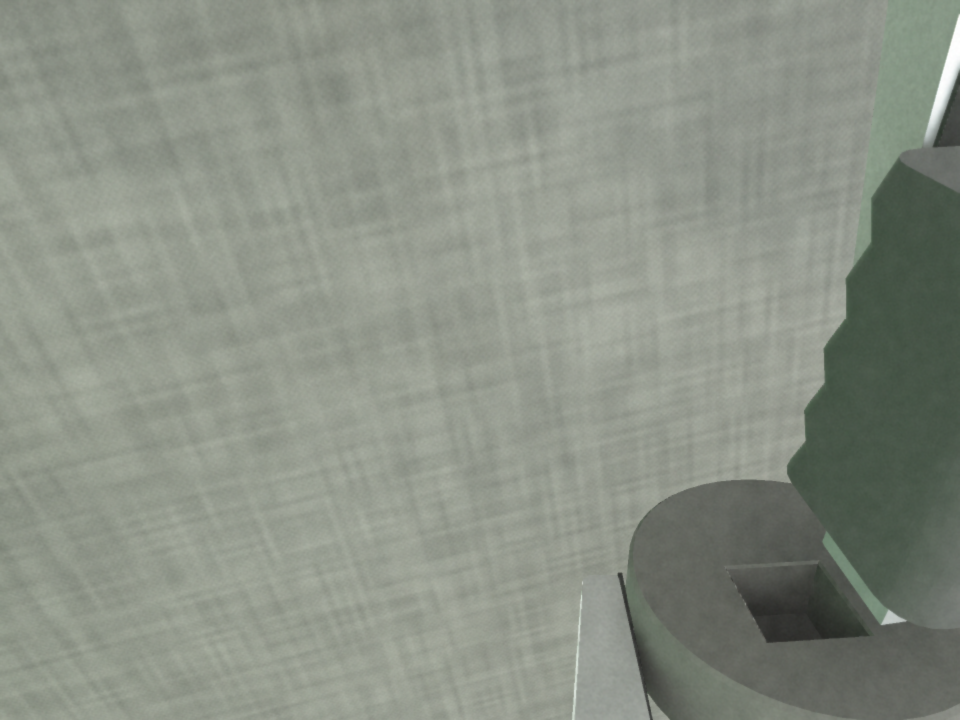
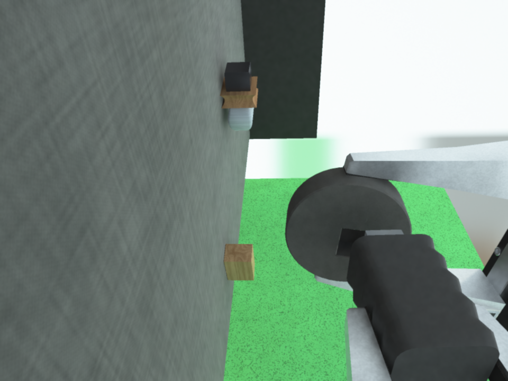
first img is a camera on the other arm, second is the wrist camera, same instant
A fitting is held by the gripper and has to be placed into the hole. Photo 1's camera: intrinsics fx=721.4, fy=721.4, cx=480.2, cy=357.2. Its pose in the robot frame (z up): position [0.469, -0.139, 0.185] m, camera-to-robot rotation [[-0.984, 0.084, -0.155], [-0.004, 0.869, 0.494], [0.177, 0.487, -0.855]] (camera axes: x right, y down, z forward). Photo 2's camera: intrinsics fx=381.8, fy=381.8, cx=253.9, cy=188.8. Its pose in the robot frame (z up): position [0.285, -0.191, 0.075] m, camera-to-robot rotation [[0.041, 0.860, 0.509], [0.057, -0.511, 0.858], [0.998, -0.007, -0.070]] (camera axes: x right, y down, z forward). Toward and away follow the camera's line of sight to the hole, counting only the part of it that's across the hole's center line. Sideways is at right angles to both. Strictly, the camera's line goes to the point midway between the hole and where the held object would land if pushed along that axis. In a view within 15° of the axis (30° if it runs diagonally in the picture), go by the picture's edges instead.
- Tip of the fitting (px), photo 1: (895, 577)
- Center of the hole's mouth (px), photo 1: (794, 598)
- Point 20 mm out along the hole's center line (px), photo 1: (817, 500)
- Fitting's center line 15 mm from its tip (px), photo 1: (929, 506)
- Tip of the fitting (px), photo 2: (380, 243)
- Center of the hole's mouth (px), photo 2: (356, 244)
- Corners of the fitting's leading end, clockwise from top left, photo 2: (365, 230), (399, 229), (393, 255), (361, 256)
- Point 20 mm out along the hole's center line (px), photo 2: (360, 273)
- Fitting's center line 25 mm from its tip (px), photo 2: (399, 285)
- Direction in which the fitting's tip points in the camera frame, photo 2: [-0.02, -0.53, 0.85]
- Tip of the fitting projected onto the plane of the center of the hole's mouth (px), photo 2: (376, 229)
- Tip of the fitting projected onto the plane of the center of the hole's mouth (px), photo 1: (880, 627)
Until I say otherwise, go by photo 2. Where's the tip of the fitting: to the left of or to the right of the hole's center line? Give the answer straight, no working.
Right
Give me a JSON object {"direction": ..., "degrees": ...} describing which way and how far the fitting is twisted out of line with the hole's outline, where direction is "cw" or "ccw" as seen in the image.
{"direction": "ccw", "degrees": 5}
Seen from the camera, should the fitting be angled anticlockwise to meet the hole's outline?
No
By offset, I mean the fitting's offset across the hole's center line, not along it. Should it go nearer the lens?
No
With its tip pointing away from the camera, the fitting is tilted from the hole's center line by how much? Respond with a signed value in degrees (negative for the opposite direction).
-3
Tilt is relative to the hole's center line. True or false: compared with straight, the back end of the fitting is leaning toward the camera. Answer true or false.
false
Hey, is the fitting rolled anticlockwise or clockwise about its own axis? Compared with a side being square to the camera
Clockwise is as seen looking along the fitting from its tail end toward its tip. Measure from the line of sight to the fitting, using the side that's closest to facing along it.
Clockwise
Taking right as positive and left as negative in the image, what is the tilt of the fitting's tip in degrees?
-8°
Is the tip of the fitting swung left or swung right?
It's swung left.
